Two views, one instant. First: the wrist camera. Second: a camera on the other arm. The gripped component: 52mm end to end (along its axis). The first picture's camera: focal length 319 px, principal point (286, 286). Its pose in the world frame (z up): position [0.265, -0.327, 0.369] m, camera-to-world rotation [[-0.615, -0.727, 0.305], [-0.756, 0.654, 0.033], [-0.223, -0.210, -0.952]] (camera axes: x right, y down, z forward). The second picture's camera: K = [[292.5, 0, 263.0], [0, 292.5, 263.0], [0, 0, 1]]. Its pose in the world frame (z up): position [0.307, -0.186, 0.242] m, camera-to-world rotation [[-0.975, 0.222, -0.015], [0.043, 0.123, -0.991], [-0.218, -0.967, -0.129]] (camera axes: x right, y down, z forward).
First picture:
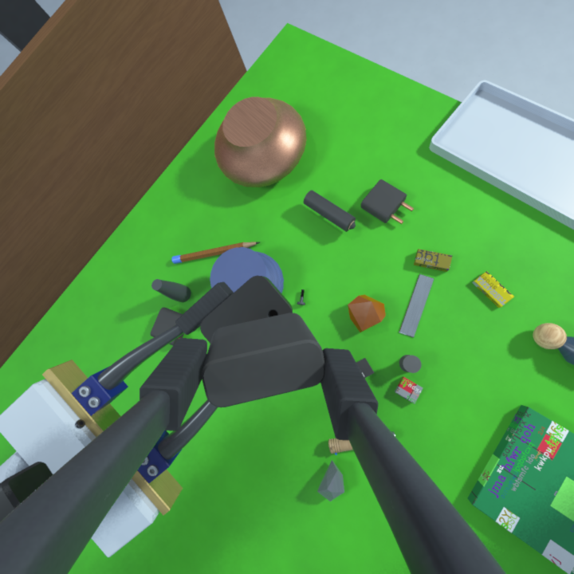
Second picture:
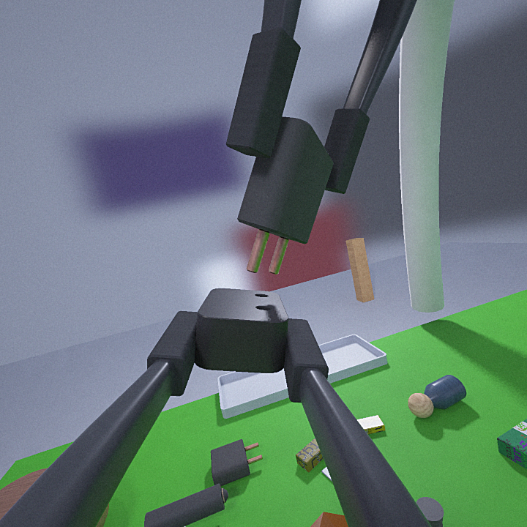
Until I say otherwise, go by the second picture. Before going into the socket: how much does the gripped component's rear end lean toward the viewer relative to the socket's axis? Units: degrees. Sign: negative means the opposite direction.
-2

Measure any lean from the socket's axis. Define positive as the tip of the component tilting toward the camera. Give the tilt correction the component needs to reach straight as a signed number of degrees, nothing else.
-2

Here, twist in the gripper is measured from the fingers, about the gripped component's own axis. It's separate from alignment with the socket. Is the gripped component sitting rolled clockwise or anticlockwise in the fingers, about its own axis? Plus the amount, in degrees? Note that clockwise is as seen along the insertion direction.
15° anticlockwise

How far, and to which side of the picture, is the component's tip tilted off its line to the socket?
13° to the left

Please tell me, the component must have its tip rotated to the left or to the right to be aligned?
To the right.

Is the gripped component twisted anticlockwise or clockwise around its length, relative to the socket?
Clockwise

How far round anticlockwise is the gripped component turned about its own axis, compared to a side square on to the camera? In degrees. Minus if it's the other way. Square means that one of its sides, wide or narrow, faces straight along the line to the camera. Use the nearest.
-25

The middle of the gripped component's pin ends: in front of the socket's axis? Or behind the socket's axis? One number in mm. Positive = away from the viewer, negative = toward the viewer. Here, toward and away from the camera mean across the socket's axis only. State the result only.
1.7

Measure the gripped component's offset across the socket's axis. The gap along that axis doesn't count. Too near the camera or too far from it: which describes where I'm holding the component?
Too far from it.
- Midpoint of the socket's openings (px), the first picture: (258, 327)
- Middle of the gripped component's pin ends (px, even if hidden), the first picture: (258, 327)
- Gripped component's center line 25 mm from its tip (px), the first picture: (260, 345)
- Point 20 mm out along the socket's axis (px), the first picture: (253, 333)
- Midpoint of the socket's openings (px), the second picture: (262, 301)
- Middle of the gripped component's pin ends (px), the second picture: (263, 272)
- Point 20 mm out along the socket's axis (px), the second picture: (266, 250)
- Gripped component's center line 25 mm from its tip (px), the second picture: (282, 210)
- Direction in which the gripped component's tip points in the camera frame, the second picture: [-0.30, 0.95, 0.08]
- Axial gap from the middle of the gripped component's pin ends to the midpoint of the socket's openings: 11.0 mm
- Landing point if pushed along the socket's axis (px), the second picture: (260, 299)
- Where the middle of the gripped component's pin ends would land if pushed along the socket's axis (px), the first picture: (260, 323)
